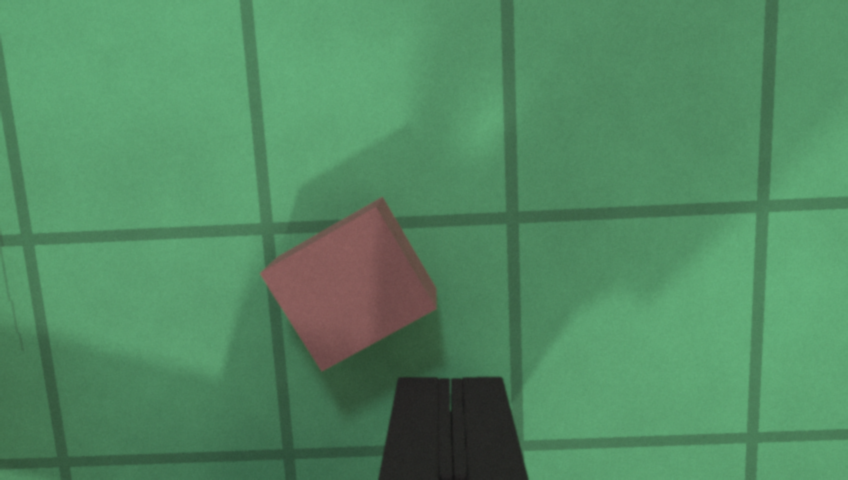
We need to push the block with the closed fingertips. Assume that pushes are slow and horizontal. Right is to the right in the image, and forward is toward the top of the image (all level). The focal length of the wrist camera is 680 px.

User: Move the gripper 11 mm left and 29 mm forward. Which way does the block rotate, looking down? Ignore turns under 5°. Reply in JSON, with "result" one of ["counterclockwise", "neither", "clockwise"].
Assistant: {"result": "counterclockwise"}

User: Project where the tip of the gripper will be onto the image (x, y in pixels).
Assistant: [394, 277]

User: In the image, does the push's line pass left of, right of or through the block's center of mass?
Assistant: Right of it
